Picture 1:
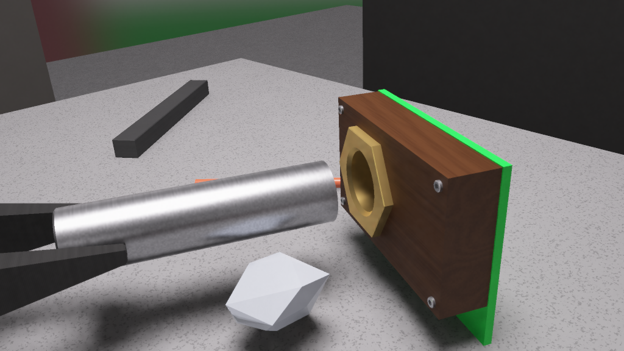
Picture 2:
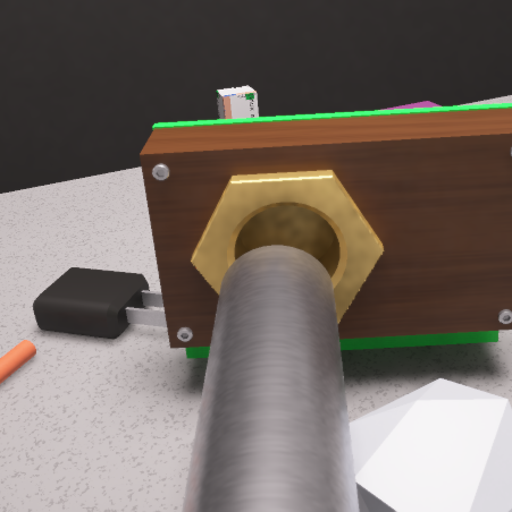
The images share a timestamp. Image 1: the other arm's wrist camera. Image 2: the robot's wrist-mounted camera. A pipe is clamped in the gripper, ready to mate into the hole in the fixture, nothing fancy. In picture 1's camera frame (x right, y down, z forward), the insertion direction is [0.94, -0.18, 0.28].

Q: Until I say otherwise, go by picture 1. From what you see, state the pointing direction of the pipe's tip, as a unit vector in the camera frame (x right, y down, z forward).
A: [0.94, -0.18, 0.28]
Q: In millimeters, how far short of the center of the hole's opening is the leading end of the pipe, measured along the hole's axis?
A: 16.7 mm
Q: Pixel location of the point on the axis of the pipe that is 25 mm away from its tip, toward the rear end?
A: (279, 200)
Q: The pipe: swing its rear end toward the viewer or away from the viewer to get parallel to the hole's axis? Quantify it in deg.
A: 0 deg
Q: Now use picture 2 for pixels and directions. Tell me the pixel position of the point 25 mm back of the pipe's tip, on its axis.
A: (275, 350)
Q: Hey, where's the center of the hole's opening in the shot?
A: (287, 256)
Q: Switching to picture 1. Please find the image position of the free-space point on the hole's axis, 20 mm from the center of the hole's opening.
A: (322, 189)
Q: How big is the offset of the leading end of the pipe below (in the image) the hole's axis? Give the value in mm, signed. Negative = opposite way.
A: 1.2
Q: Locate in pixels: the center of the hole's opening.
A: (359, 182)
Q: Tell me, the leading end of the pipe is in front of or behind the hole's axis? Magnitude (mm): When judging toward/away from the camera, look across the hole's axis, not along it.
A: 4.0 mm behind
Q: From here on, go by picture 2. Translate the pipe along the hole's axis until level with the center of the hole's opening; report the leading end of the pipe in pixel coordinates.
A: (277, 266)
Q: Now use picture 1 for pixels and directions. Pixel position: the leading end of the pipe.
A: (326, 190)
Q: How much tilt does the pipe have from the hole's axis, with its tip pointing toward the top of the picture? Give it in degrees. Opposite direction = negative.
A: 0
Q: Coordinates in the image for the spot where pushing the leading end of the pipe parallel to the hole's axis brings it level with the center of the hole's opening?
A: (357, 185)
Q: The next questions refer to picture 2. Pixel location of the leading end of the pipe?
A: (277, 295)
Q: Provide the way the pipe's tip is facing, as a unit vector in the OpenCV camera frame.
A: [-0.02, -0.41, 0.91]
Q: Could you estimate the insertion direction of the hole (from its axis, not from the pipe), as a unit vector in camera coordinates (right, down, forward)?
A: [-0.02, -0.41, 0.91]
